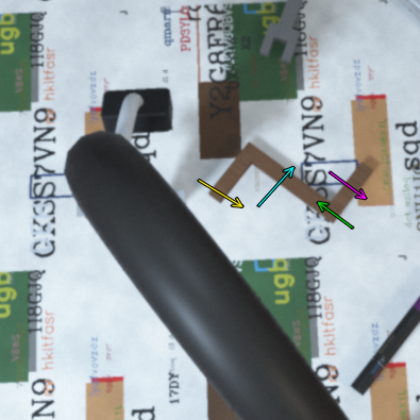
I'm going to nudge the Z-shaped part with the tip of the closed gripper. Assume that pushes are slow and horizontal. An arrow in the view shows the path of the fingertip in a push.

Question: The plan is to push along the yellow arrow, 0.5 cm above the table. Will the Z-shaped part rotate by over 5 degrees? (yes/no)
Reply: yes
